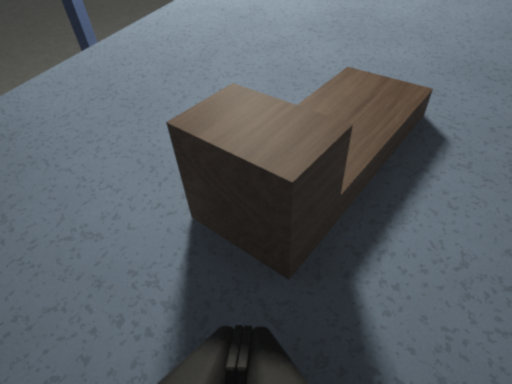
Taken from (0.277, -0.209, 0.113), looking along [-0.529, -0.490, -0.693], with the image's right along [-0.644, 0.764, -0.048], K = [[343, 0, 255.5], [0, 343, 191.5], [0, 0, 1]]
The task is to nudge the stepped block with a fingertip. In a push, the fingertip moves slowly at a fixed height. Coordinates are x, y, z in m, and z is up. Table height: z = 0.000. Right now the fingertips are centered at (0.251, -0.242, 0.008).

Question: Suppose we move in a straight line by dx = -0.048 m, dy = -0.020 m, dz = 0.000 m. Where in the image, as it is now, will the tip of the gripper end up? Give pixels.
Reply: (286, 222)

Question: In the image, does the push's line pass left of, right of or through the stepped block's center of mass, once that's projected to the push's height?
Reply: Through it

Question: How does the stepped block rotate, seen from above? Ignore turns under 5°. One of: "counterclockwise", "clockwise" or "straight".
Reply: straight

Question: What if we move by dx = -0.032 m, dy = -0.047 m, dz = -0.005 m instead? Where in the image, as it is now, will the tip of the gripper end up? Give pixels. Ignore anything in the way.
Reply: (211, 222)
